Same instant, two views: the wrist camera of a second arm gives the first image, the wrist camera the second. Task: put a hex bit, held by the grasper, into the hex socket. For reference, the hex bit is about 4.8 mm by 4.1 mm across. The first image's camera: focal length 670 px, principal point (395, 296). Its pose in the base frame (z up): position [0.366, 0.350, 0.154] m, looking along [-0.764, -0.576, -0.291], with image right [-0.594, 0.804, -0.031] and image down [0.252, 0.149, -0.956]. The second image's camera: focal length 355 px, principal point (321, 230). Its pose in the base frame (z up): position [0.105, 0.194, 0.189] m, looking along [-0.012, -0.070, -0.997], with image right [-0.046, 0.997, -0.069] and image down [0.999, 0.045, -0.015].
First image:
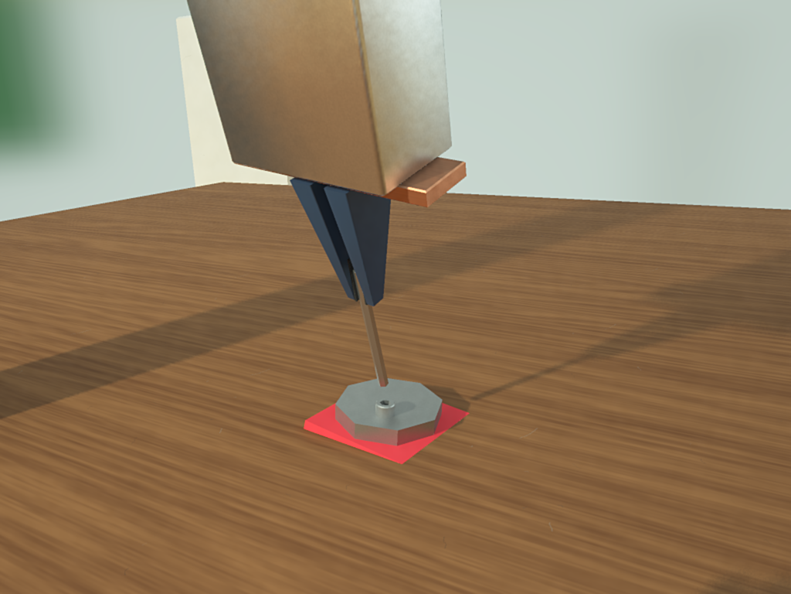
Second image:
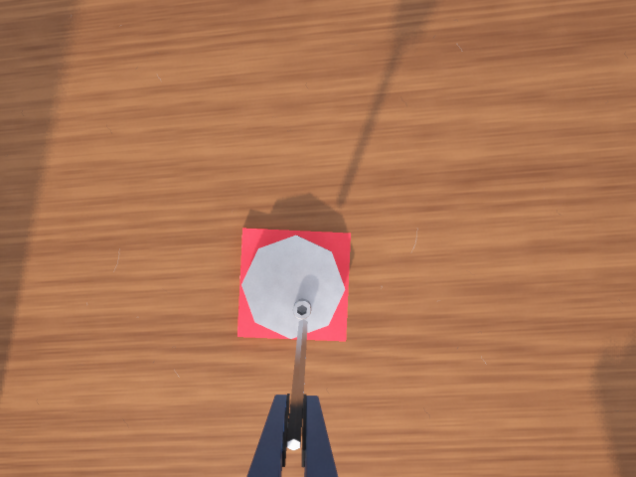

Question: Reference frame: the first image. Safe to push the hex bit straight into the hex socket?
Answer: Not yet. Tilt the hex bit's tail end 11° right and 15° to the far side, pivoting on its tip. Move the hex bit 1.1 mm right and 3.5 mm to the far side. Then slide it straight in.
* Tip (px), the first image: (383, 384)
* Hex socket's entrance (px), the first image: (385, 402)
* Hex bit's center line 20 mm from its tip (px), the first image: (376, 350)
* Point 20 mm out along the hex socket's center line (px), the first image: (386, 363)
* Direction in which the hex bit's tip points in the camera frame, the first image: [0.15, 0.81, 0.57]
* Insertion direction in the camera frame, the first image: [-0.04, 0.94, 0.34]
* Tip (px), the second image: (303, 323)
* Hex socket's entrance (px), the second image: (302, 310)
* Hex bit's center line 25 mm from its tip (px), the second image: (300, 359)
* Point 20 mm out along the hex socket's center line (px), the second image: (300, 320)
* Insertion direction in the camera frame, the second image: [-0.02, 0.01, 1.00]
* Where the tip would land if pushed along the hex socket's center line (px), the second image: (304, 317)
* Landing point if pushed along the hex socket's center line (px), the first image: (382, 406)
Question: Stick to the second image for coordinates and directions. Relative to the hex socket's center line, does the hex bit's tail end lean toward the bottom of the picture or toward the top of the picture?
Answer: Down
